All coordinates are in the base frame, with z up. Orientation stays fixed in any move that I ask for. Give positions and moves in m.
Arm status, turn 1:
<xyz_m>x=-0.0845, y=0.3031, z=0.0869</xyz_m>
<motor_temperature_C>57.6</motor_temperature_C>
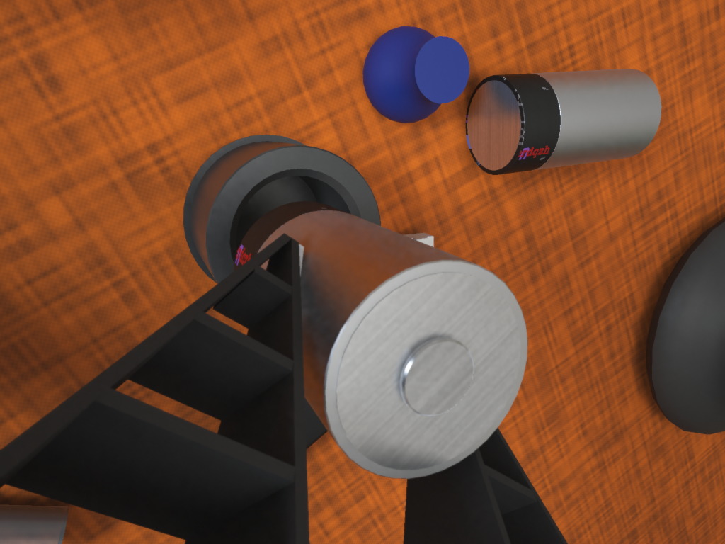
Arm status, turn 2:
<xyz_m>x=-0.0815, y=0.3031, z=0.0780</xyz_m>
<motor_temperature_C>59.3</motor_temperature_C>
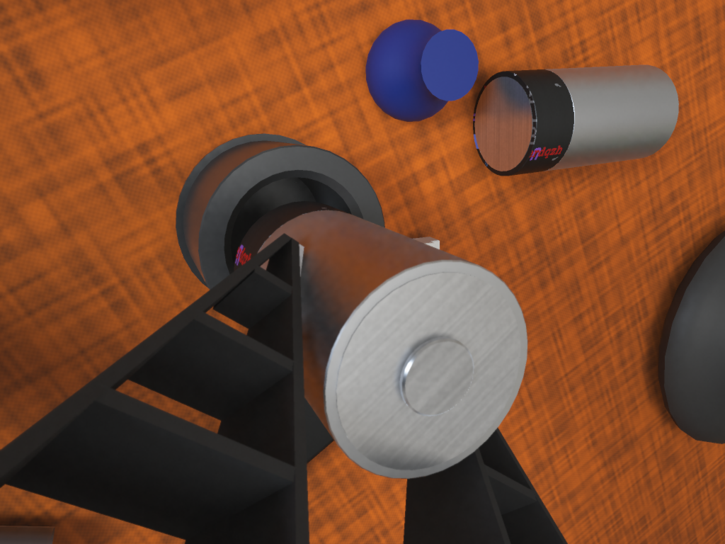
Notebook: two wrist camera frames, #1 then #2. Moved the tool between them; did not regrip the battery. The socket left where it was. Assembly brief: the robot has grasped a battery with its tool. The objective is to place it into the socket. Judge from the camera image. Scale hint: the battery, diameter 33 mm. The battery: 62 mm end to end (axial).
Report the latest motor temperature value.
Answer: 59.3 C
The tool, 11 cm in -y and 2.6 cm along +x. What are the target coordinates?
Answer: x=-0.0555, y=0.1931, z=0.0780
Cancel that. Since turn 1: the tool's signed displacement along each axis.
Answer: x=0.0030, y=0.0000, z=-0.0089
